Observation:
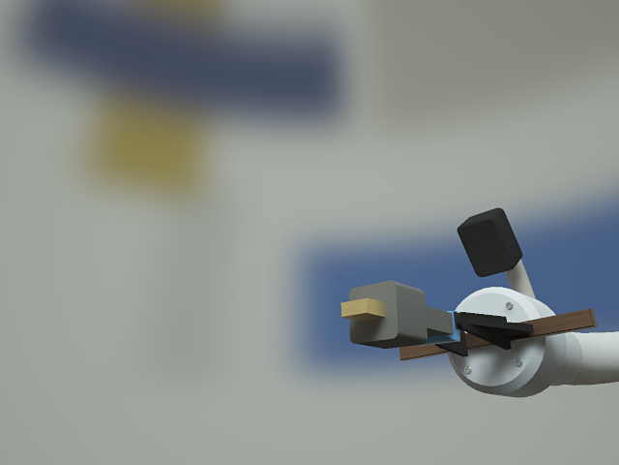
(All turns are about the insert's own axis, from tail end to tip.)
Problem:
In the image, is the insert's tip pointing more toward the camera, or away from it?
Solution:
toward
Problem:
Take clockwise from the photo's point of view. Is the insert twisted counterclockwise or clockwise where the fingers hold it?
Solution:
clockwise
